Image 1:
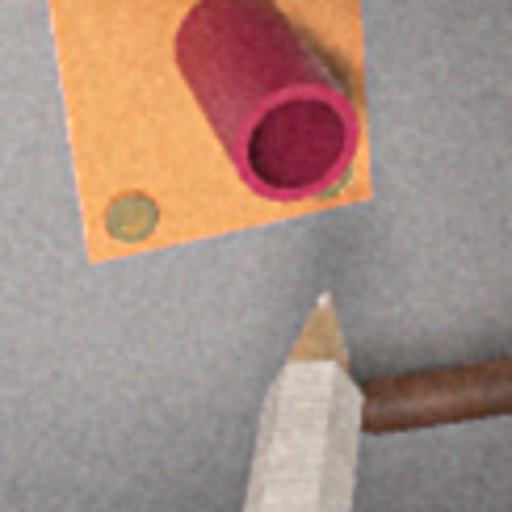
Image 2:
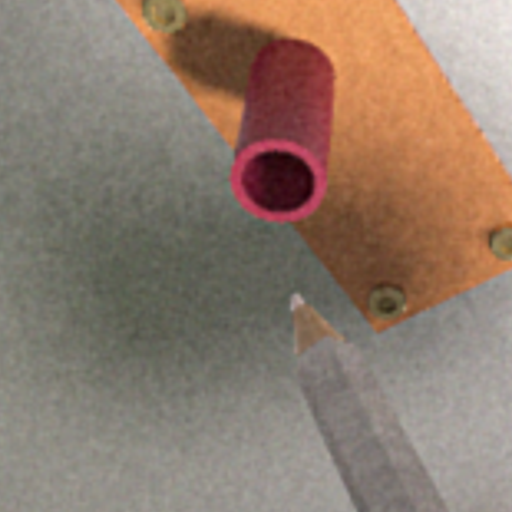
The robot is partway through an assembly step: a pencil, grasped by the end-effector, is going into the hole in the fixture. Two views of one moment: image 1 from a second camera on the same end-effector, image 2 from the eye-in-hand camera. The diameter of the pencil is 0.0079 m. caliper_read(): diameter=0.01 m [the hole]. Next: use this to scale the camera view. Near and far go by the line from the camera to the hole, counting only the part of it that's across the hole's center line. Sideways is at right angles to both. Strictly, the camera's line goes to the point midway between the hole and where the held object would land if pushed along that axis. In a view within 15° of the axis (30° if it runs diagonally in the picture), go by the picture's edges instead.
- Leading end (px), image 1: x=327, y=295
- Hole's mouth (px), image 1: x=296, y=144
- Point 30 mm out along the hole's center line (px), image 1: x=384, y=280
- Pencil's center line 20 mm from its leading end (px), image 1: x=310, y=415
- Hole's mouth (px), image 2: x=278, y=181
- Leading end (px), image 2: x=293, y=296
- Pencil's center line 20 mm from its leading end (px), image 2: x=335, y=379
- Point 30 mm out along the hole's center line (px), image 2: x=259, y=316
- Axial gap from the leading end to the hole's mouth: 30 mm
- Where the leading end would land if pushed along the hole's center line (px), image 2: x=308, y=163
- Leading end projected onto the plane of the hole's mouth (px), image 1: x=247, y=158
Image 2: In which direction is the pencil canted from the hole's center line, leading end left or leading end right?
Left
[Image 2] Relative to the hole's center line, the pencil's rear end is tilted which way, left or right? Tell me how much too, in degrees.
Right, 15°
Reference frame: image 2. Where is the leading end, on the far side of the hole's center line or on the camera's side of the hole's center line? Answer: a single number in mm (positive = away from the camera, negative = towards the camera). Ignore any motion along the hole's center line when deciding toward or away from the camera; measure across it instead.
-4
